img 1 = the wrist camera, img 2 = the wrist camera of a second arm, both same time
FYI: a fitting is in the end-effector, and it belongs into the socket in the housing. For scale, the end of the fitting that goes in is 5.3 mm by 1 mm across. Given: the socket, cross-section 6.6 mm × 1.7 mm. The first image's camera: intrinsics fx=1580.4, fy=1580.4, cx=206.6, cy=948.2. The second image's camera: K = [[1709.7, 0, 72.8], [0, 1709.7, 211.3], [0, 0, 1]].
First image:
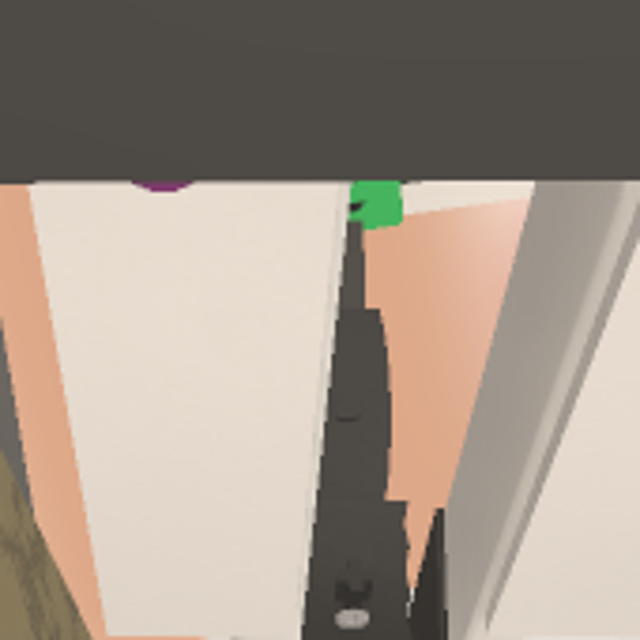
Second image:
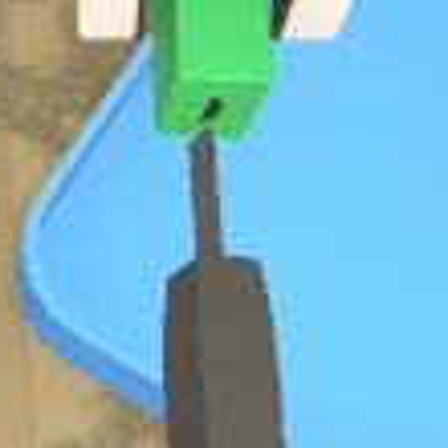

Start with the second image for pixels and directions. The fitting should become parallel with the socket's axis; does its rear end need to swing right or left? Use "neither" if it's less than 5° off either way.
neither
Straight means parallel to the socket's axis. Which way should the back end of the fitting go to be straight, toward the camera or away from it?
Toward the camera, by 3°.
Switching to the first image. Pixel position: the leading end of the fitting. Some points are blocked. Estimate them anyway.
[341, 222]
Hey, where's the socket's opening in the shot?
[341, 209]
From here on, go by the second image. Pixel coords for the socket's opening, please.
[212, 109]
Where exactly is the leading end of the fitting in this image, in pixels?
[202, 135]
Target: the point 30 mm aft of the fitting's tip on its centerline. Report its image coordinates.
[224, 426]
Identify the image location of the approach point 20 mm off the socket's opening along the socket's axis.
[222, 295]
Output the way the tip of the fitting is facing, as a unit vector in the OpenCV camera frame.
[-0.05, -0.95, 0.31]
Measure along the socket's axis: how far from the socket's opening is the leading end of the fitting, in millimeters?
2.9 mm
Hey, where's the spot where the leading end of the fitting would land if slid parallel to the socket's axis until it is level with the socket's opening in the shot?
[200, 109]
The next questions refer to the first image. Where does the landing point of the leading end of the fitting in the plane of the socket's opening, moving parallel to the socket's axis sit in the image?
[340, 202]
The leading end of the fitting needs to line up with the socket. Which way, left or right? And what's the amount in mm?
Right, 0.1 mm
